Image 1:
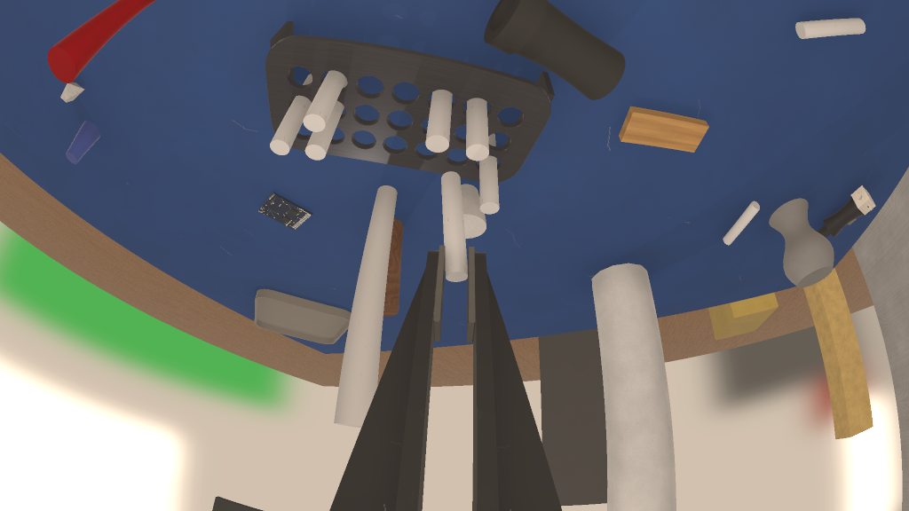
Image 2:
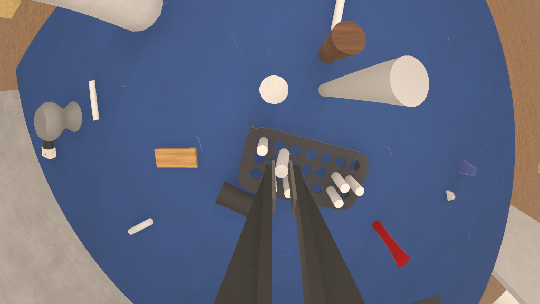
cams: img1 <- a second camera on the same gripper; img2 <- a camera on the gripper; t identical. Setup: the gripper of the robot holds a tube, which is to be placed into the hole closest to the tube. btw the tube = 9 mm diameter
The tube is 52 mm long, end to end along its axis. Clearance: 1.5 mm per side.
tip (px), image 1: [450, 177]
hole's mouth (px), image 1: [458, 157]
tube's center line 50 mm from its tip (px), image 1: [456, 272]
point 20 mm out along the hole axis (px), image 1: [456, 187]
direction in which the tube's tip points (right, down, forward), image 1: [-0.06, -0.87, 0.49]
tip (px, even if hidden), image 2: [284, 153]
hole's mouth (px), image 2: [279, 147]
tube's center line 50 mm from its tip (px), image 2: [281, 170]
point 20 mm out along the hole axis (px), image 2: [280, 152]
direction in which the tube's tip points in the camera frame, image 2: [0.09, -0.22, 0.97]
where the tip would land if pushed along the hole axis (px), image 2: [283, 149]
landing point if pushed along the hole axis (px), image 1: [451, 155]

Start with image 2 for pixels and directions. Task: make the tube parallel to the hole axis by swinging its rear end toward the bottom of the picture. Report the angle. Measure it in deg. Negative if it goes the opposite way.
1.3

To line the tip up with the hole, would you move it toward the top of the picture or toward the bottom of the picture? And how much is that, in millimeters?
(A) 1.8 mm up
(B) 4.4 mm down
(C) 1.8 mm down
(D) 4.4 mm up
A

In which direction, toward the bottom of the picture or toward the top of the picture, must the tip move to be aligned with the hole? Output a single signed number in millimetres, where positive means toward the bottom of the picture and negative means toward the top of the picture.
-1.8

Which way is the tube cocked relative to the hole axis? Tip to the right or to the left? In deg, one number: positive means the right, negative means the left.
5.1

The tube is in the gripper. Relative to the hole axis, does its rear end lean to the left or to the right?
left

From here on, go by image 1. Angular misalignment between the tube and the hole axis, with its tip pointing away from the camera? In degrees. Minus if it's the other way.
-1.2
